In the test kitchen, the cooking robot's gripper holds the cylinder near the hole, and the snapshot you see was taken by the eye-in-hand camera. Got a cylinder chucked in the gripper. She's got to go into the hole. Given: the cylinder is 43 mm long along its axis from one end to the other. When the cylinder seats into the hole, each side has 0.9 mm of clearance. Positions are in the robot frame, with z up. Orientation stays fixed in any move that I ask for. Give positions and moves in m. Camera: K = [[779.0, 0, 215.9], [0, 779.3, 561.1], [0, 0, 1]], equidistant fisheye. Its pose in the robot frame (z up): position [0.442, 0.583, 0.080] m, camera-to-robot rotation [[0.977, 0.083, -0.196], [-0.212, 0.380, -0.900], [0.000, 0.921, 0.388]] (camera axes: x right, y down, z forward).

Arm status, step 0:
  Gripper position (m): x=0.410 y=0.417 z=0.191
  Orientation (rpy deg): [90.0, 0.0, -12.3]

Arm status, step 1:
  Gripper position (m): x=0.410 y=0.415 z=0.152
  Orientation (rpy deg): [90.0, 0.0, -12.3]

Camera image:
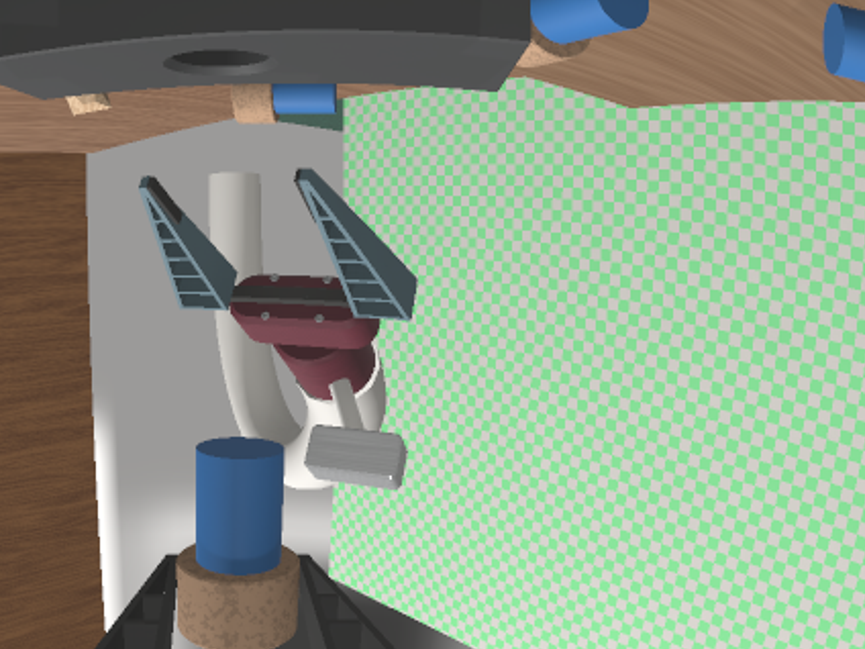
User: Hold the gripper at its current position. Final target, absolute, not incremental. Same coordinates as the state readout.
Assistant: x=0.410 y=0.415 z=0.152
